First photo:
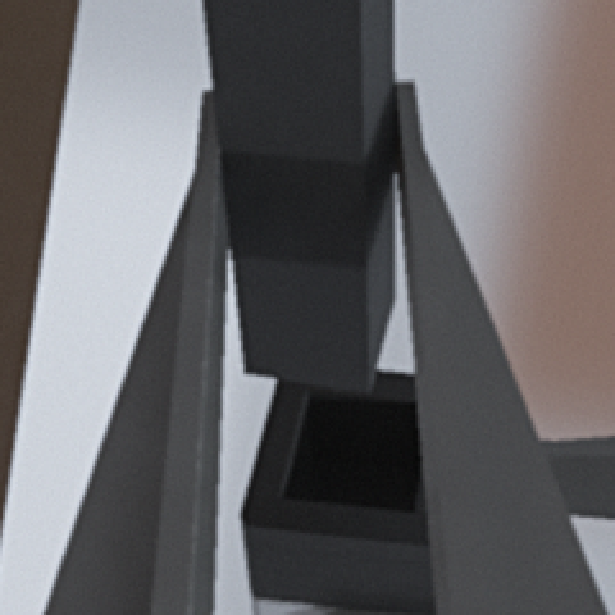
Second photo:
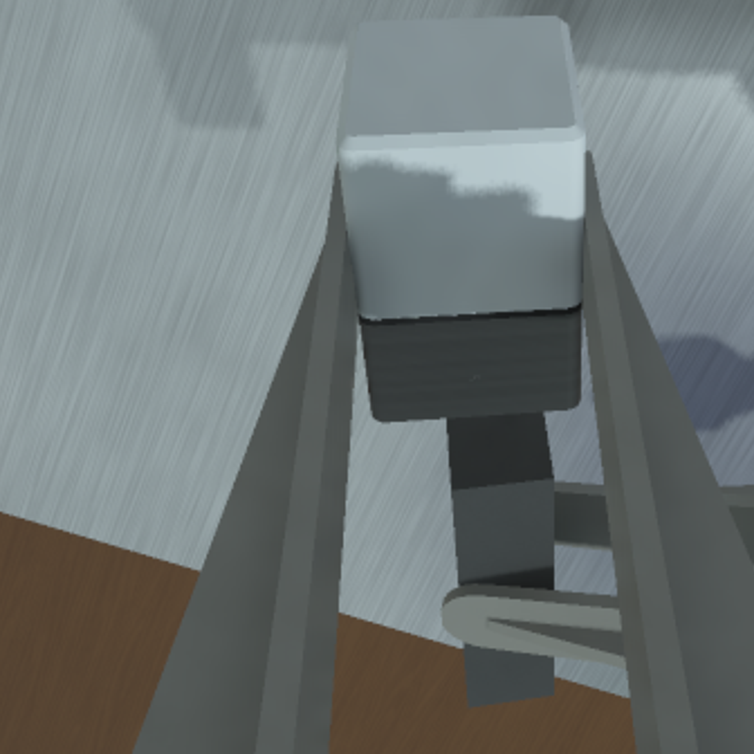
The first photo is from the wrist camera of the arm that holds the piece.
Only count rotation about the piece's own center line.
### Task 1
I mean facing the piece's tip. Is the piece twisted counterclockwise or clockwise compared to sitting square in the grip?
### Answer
counterclockwise

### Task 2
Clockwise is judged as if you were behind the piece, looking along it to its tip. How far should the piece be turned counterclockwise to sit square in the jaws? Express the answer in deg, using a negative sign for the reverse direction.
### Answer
+15

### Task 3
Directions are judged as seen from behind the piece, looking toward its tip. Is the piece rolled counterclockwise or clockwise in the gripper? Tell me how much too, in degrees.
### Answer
clockwise, 15°
